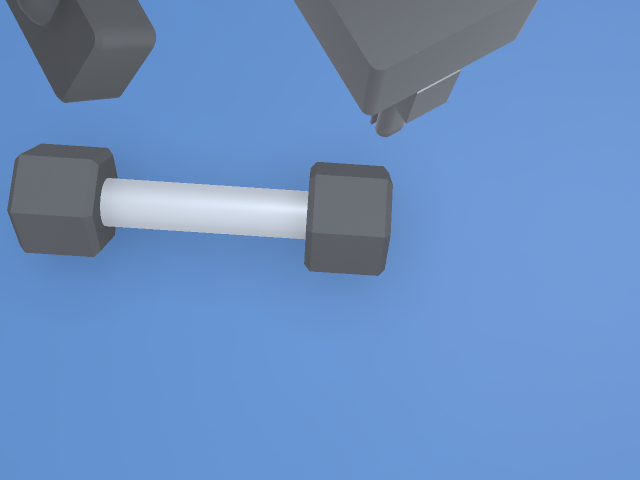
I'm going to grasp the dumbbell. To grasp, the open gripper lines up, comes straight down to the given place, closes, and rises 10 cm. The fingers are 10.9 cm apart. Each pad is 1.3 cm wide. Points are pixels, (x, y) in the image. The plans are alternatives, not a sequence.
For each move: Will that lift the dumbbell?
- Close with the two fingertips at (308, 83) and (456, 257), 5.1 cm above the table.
No.
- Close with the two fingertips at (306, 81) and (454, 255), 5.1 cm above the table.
No.
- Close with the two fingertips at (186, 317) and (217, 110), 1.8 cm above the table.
Yes.
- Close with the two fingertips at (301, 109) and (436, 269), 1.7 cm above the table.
No.
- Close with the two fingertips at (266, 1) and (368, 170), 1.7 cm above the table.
No.
